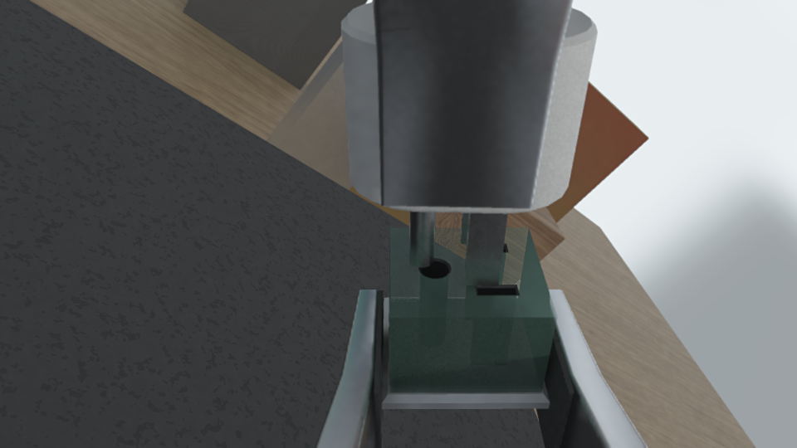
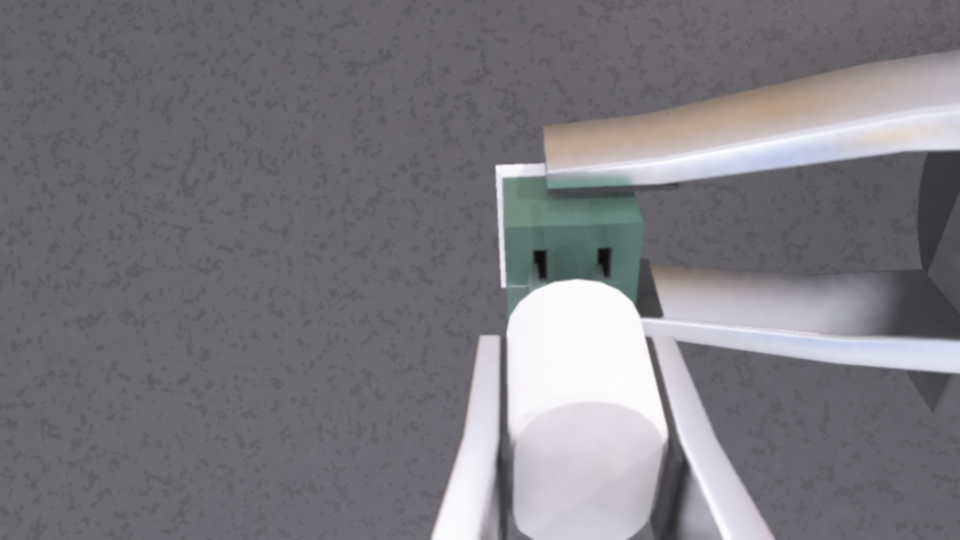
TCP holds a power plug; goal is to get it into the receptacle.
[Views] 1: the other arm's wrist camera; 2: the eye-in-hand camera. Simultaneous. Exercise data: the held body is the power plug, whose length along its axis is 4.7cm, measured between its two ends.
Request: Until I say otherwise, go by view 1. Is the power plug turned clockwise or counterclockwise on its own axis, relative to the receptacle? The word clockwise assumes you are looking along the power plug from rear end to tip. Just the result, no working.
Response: clockwise

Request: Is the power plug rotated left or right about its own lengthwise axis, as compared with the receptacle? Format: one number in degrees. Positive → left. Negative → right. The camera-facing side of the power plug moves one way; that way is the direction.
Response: 2

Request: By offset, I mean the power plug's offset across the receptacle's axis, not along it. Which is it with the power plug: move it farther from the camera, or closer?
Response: Move it closer to the camera, 1 mm.

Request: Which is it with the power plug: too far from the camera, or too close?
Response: Too far from the camera, 1 mm.

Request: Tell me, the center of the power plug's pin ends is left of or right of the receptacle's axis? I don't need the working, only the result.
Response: left
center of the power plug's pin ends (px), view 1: (451, 262)
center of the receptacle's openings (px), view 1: (465, 268)
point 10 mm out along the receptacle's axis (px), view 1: (469, 225)
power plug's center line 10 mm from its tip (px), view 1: (454, 219)
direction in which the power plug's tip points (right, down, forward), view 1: [0.00, 0.82, 0.57]
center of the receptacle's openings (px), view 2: (571, 285)
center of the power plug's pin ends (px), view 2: (563, 295)
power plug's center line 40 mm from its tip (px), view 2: (580, 448)
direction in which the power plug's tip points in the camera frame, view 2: [0.02, -0.59, 0.81]
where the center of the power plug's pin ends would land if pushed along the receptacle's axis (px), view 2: (563, 295)
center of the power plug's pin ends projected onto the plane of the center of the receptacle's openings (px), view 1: (451, 262)

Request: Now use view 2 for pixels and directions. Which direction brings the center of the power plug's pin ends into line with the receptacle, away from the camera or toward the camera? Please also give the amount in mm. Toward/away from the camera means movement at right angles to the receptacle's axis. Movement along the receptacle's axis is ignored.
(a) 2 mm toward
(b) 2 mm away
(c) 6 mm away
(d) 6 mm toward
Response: a
